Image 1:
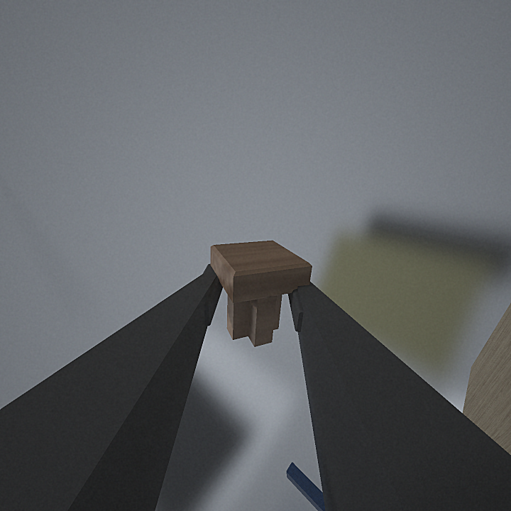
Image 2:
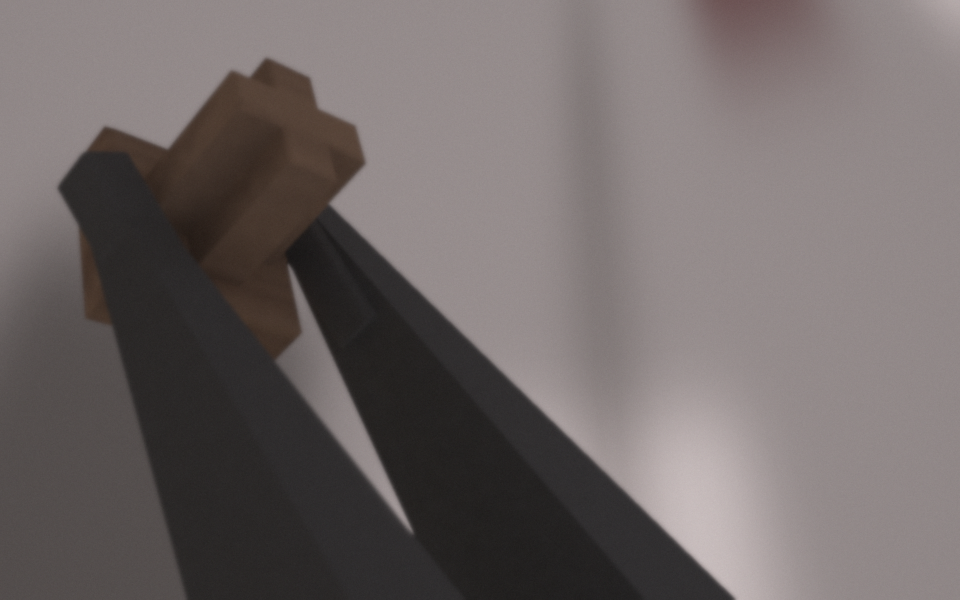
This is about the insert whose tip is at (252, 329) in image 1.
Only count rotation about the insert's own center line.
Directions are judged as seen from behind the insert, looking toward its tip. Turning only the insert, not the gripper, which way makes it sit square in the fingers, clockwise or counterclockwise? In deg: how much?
Clockwise, 25°
